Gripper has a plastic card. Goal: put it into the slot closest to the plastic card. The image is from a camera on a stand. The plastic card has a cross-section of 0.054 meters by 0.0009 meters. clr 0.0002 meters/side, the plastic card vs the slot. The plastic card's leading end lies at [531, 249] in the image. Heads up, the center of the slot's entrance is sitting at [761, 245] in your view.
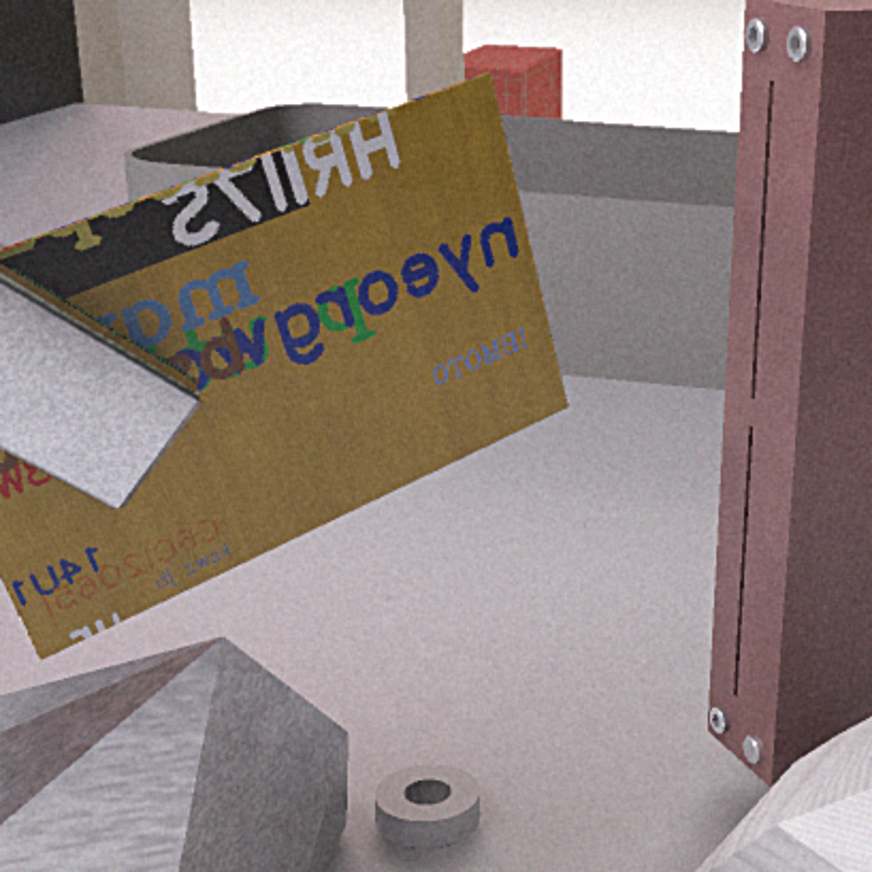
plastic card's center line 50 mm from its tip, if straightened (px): [191, 279]
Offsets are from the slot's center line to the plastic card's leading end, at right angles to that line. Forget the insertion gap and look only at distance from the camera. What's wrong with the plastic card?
Too close to the camera.
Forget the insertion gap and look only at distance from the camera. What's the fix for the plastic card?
Move it away from the camera.
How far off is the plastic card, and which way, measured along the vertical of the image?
2.7 mm toward the top
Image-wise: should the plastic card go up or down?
Down
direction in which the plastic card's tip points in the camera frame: [0.80, -0.43, 0.42]
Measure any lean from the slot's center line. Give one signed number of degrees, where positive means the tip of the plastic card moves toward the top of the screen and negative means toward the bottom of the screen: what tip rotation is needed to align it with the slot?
-16
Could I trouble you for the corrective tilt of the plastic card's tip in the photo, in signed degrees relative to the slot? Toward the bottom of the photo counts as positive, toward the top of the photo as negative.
+16°
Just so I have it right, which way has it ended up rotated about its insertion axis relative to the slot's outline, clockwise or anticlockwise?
Clockwise
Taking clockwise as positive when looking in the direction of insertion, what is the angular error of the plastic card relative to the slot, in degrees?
2°
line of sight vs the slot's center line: 58°
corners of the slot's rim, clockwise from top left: [769, 87], [773, 88], [755, 393], [751, 391]
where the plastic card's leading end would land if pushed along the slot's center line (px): [793, 226]
